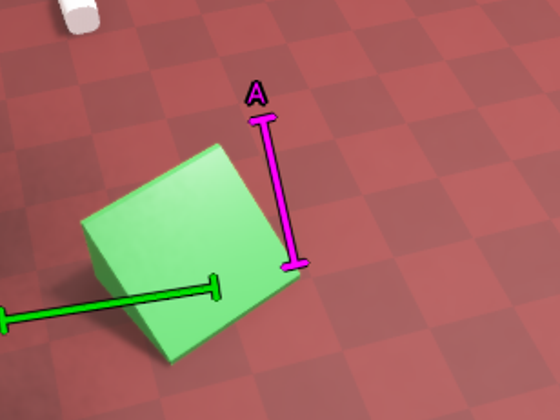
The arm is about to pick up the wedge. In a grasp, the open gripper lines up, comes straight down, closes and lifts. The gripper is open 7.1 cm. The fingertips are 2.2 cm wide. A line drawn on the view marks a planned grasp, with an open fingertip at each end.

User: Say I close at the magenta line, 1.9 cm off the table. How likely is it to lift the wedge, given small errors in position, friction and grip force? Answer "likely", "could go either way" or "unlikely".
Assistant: unlikely
